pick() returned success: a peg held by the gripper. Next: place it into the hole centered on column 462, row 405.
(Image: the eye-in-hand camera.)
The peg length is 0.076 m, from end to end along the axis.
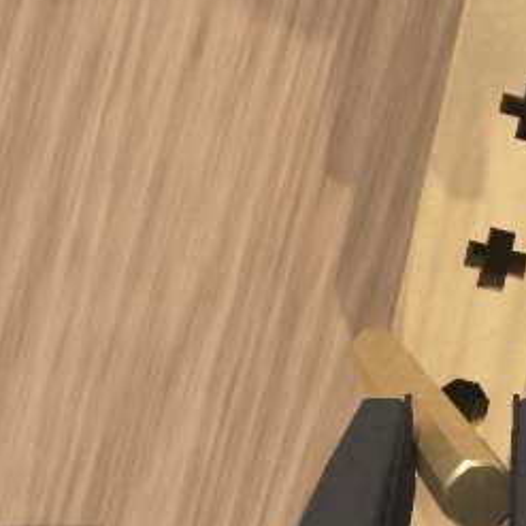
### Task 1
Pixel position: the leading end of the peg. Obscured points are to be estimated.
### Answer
(375, 353)
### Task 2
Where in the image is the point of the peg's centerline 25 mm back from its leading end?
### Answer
(401, 388)
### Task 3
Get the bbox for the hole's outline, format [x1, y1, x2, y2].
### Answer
[434, 378, 489, 432]
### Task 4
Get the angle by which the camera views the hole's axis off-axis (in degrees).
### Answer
11
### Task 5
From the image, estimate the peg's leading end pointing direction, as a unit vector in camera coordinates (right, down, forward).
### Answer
[-0.26, -0.21, 0.94]
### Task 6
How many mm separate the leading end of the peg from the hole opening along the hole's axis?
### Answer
Hard to tell when looking along the axis: about 0 to 15 mm. A side view would help.
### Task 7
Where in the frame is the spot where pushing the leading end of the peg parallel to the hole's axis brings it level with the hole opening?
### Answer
(375, 352)
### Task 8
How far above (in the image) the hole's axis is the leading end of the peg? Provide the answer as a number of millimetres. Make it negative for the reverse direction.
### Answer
8.7
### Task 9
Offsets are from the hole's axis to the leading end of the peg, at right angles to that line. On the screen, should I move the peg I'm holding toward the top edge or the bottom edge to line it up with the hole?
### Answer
bottom
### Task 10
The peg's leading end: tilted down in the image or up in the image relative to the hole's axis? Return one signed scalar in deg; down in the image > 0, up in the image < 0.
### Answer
-4
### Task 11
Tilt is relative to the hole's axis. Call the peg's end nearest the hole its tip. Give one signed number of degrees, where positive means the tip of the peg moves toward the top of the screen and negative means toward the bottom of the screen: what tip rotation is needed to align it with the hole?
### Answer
-4
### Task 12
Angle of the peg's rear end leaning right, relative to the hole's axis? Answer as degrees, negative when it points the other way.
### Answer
15
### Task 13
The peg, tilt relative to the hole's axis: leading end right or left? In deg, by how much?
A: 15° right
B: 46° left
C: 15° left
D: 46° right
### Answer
C
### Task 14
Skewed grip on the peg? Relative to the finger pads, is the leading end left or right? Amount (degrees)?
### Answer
15° left
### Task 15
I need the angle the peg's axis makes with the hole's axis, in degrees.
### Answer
16
